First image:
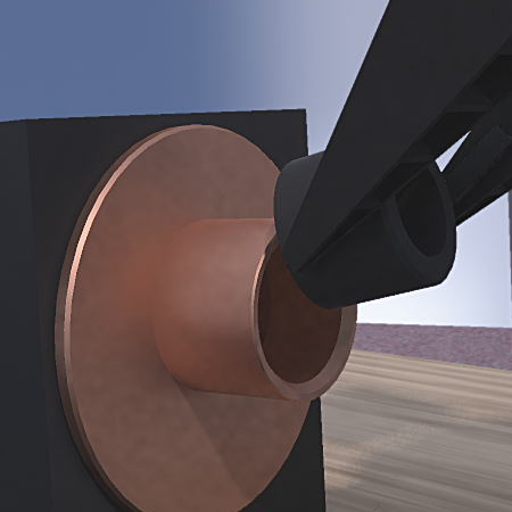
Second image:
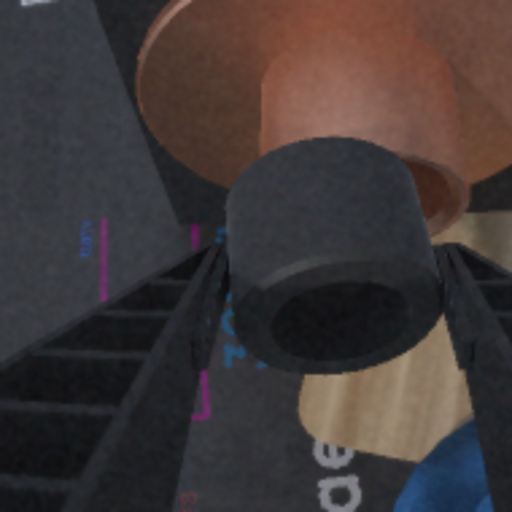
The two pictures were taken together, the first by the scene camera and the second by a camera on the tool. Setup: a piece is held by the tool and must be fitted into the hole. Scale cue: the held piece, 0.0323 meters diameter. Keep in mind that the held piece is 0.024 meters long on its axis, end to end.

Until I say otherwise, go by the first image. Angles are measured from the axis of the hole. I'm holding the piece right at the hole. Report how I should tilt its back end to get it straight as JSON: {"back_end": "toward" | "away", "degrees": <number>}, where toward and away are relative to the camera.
{"back_end": "toward", "degrees": 4}

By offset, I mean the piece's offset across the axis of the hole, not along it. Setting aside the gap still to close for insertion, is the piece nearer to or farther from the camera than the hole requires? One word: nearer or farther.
nearer

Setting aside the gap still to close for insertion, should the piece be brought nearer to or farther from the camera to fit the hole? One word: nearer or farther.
farther
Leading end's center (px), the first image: (316, 234)
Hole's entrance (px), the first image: (308, 309)
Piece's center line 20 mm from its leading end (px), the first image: (403, 209)
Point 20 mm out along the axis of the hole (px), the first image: (388, 313)
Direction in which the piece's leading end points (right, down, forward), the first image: [-0.74, 0.22, 0.64]
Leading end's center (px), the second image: (321, 206)
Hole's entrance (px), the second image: (365, 208)
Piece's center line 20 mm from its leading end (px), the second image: (337, 303)
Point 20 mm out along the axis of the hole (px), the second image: (371, 305)
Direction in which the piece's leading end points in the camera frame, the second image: [-0.13, -0.74, 0.66]
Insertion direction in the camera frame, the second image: [-0.04, -0.88, 0.48]
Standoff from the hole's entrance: 8.7 mm
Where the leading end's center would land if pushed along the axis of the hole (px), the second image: (320, 162)
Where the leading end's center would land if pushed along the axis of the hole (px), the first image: (282, 234)
